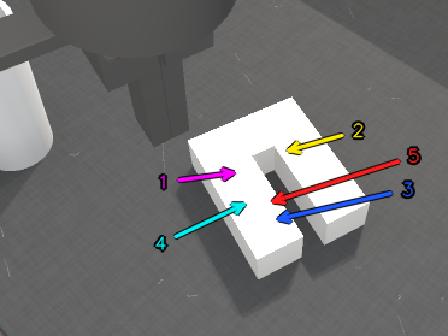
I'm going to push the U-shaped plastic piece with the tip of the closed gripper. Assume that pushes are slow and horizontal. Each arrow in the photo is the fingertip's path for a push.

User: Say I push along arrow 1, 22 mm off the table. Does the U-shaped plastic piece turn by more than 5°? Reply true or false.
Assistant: false
